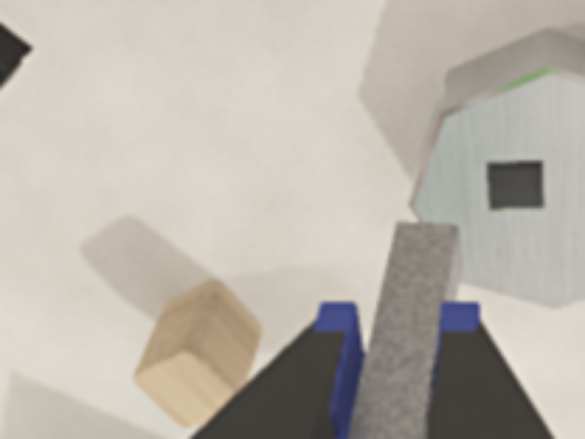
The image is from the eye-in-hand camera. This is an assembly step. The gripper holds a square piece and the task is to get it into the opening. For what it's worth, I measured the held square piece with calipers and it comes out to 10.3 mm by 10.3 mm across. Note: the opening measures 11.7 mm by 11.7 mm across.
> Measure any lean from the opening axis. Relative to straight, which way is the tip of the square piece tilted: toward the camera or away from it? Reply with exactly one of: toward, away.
toward

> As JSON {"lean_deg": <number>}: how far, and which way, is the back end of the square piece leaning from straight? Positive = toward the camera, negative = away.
{"lean_deg": -18}

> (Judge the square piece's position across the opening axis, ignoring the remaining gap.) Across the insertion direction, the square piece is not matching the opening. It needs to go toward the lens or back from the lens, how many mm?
Back from the lens, 12.2 mm.

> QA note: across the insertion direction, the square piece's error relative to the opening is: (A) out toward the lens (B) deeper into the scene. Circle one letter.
A

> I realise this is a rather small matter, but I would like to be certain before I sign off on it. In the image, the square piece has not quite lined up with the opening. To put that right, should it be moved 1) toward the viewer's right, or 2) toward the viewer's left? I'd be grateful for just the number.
1

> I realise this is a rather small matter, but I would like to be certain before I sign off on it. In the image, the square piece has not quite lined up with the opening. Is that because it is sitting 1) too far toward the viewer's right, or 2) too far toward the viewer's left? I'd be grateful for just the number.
2

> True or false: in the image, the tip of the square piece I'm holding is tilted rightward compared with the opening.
True

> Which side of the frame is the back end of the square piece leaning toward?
Left
